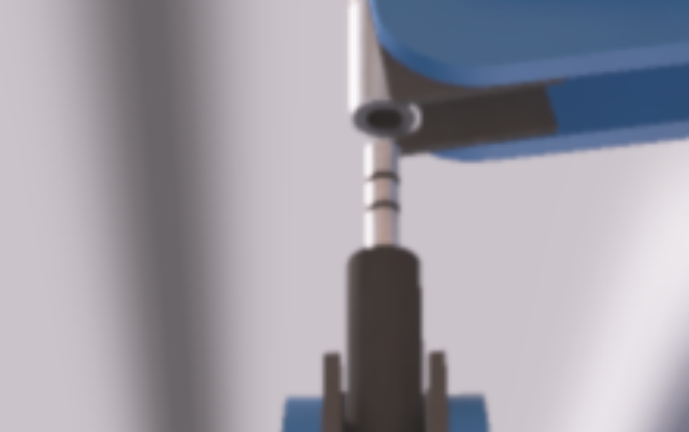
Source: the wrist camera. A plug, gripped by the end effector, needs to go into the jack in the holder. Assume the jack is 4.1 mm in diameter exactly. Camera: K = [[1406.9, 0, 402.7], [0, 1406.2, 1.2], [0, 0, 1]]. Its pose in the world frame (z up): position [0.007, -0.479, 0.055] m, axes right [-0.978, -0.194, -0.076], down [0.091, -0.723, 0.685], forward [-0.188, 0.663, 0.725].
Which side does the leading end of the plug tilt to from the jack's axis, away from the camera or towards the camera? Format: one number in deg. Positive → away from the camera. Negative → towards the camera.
0.0

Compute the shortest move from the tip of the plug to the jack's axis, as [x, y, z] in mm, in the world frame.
[-0.4, 0.0, 2.8]

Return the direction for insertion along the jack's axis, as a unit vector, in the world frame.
[-0.18, 0.98, -0.03]

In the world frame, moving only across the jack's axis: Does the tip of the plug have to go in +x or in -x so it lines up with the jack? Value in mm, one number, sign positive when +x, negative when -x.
-0.4

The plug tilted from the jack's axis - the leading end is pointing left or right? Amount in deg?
0.0 deg

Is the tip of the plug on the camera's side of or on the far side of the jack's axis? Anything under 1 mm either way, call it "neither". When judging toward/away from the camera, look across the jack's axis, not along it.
camera's side

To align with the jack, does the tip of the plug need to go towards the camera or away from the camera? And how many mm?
away, 2.8 mm

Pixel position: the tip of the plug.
[382, 146]

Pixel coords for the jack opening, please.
[384, 118]

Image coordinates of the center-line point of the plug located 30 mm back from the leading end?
[385, 419]

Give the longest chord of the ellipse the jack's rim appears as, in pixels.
38 px

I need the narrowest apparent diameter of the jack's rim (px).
23 px

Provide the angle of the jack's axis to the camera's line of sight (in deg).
53.2 deg

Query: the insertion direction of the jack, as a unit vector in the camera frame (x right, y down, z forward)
[-0.02, -0.75, 0.66]

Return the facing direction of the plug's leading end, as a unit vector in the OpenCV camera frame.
[-0.02, -0.75, 0.66]

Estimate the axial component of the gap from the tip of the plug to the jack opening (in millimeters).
5.7 mm

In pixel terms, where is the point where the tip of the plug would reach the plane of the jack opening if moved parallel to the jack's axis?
[382, 103]

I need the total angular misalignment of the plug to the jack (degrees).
0.0 deg
